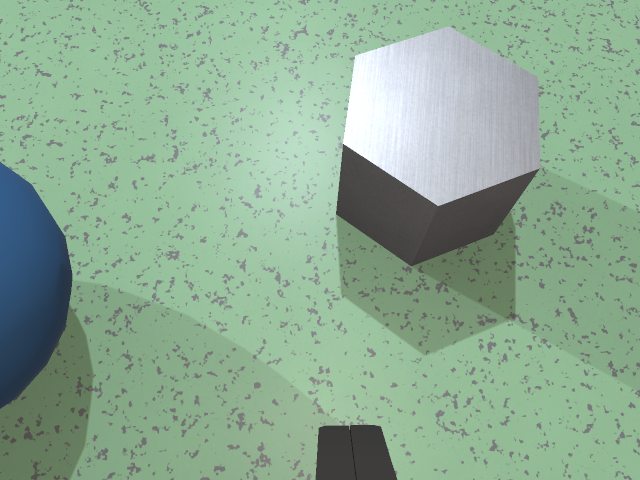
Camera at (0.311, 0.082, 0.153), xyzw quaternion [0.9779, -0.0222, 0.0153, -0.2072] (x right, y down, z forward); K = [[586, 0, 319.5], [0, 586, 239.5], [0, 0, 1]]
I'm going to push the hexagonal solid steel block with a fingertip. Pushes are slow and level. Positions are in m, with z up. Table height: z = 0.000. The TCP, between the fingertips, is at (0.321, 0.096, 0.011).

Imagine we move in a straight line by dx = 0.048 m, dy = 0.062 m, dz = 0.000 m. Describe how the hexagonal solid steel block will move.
It slides, and turns counterclockwise by about 20° (seen from above).
